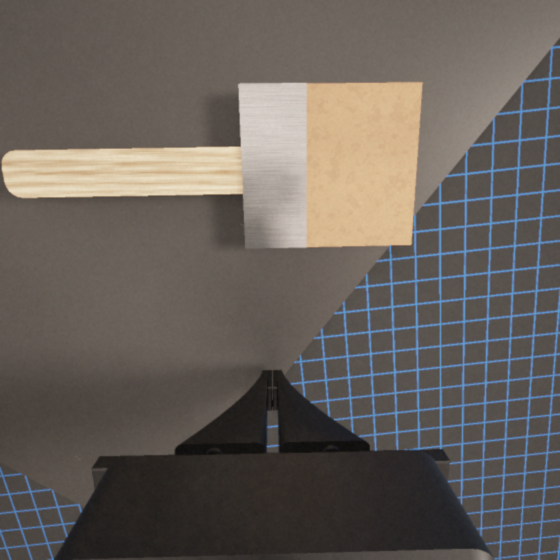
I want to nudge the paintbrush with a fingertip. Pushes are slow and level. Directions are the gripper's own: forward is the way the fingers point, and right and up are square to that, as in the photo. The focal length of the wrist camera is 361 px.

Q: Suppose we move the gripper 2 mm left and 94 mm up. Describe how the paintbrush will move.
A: It slides along with almost no turn.

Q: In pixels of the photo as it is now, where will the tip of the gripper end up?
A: [264, 179]
